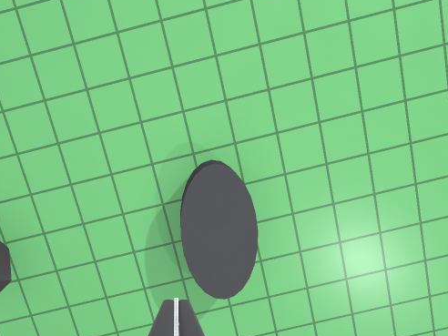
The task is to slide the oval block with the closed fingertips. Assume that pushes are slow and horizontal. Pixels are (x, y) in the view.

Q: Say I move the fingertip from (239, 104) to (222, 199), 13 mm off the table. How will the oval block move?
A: It slides along with almost no turn.
